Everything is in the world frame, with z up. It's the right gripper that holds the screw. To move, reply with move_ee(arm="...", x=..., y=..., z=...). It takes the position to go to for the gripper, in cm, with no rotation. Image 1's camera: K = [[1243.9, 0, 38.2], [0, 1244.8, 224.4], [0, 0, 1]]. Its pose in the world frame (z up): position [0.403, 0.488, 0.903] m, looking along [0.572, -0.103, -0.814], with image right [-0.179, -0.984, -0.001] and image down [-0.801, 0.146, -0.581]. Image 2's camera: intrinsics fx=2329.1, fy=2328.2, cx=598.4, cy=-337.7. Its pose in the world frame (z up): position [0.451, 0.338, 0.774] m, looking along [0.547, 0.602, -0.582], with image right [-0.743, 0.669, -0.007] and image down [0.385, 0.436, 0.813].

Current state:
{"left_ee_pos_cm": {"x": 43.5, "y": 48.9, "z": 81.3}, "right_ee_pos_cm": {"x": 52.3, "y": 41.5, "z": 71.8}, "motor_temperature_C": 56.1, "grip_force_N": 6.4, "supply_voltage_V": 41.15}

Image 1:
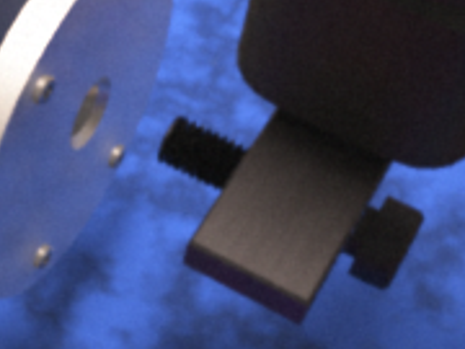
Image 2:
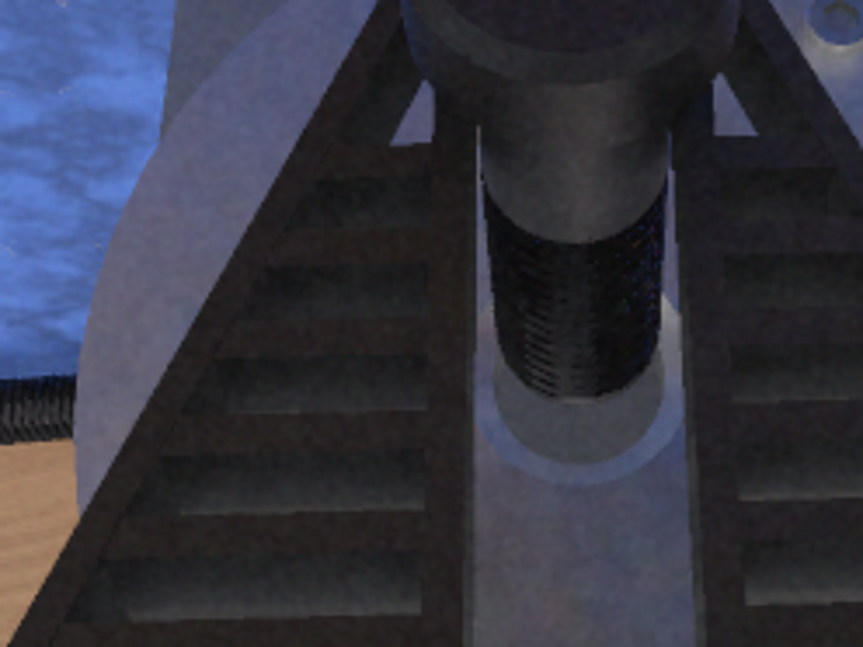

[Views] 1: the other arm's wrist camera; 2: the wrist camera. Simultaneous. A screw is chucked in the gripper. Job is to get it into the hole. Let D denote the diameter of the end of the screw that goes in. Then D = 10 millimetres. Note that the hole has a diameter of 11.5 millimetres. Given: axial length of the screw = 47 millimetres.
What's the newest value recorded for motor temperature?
56.1 C

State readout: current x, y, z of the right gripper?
{"x": 52.3, "y": 41.5, "z": 71.8}

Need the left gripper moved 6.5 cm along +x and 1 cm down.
move_ee(arm="left", x=50.0, y=48.9, z=80.3)
